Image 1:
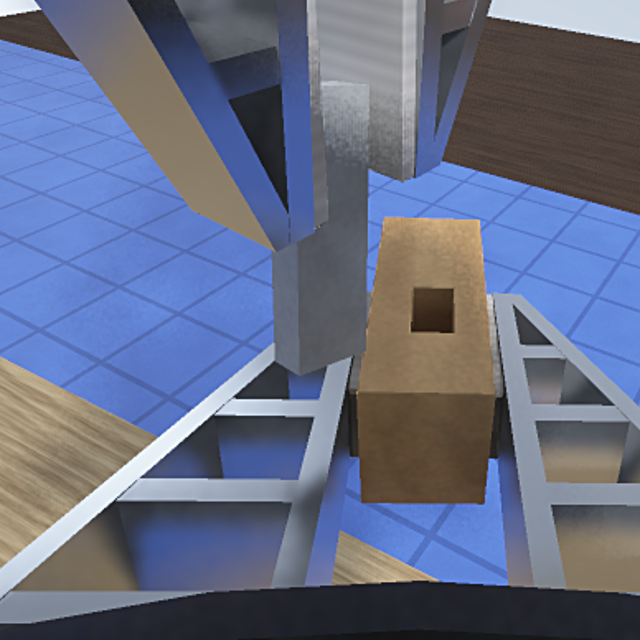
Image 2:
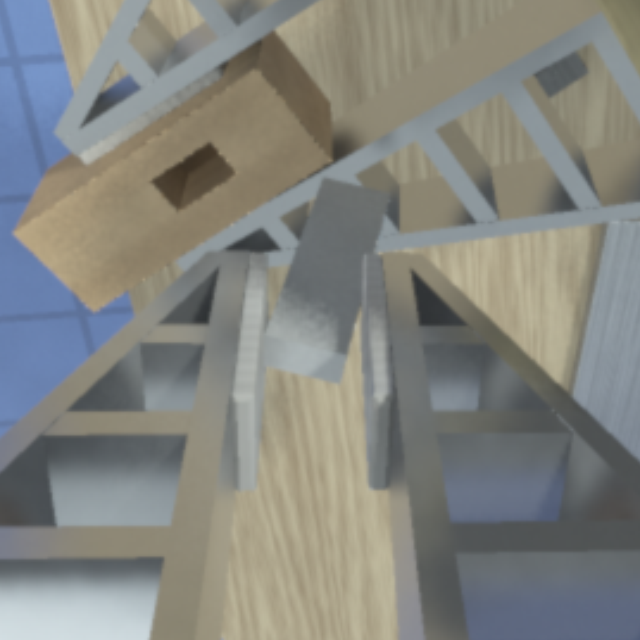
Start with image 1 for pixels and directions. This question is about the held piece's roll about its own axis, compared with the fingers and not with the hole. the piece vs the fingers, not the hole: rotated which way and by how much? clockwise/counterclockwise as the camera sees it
clockwise, 7°
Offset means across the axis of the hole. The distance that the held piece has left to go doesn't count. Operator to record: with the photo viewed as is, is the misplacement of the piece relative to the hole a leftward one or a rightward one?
Leftward
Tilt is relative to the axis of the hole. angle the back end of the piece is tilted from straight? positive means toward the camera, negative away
-14°
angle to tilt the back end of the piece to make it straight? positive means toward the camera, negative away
+14°
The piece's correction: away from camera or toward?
Away from the camera.
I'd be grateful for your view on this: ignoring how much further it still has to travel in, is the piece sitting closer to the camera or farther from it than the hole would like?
closer
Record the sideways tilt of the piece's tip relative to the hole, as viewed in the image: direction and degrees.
Left, 2°
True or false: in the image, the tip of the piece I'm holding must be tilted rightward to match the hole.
True
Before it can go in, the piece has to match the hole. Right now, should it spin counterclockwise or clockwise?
counterclockwise
